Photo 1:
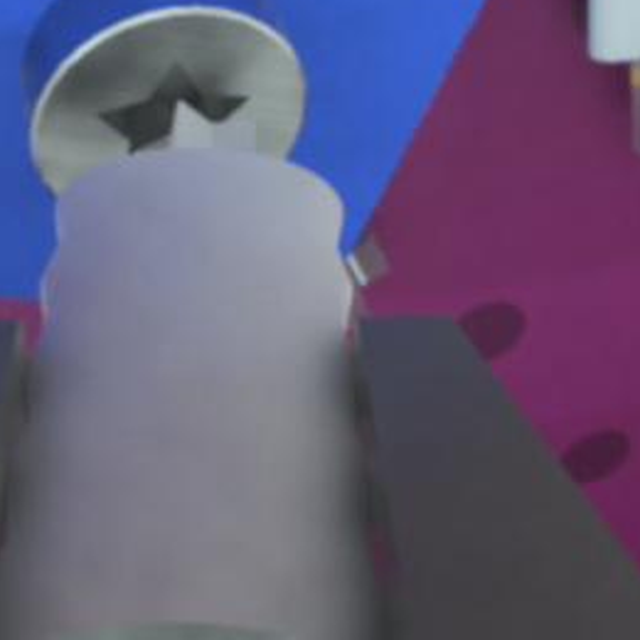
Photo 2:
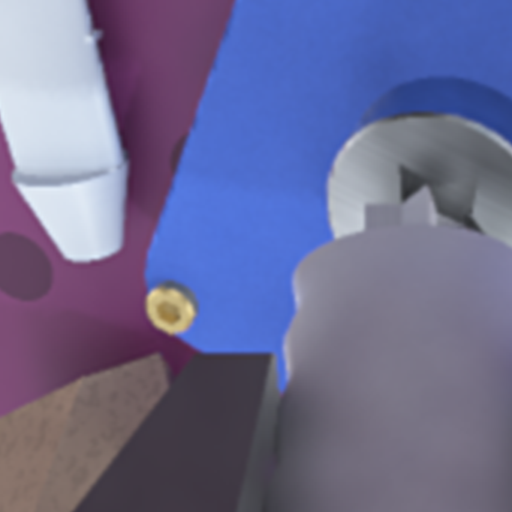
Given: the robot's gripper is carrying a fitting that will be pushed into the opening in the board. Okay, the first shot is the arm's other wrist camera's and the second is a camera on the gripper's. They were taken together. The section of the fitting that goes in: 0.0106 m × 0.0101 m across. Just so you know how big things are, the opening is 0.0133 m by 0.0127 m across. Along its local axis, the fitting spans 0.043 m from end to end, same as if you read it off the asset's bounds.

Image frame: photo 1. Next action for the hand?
Swing the fitting's back end 13° to the right and 8° further from the camera, pivoting on its leading end. Twist it 22° clockwise, as seen from its back end. Shift the fitting 2 mm to the left and 1 mm nearer to the camera. Then guide it straight in.

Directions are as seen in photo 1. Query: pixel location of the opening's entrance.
[172, 125]

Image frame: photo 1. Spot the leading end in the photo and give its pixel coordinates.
[201, 151]

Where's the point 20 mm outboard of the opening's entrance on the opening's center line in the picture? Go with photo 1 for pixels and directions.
[231, 321]

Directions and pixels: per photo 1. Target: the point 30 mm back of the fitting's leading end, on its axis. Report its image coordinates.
[188, 475]

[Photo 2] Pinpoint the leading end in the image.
[411, 227]

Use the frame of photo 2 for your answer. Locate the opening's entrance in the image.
[435, 219]

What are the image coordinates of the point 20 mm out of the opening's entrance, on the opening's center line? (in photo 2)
[382, 353]

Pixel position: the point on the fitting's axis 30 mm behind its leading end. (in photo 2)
[414, 499]

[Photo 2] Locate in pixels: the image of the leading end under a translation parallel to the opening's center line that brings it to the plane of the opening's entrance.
[418, 211]

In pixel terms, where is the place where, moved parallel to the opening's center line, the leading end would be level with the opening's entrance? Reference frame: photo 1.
[193, 128]

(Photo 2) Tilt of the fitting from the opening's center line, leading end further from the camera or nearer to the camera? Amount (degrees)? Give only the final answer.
0°
